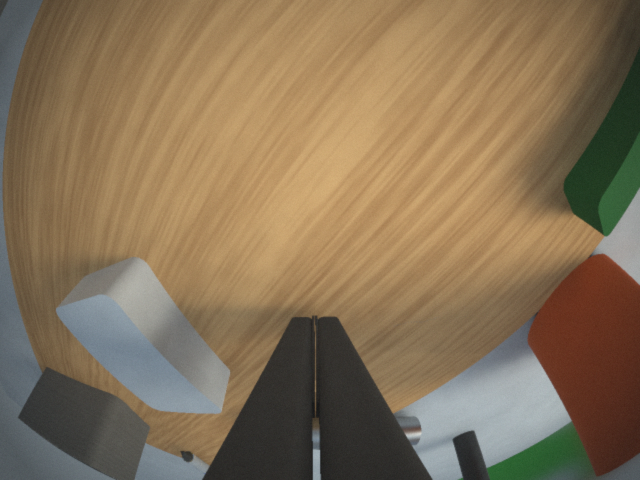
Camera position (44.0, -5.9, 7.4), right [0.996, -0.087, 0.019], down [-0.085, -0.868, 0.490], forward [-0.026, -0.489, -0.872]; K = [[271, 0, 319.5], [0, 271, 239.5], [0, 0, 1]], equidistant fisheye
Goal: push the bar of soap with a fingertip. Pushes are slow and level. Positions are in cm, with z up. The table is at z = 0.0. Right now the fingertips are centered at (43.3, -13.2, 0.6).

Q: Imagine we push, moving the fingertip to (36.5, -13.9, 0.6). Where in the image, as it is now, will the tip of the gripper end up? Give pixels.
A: (163, 337)

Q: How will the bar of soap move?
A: It slides along with almost no turn.

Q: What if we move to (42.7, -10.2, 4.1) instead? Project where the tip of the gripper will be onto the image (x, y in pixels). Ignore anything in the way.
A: (270, 352)

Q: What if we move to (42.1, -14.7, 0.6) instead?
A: (289, 351)

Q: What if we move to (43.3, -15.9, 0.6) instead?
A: (321, 366)
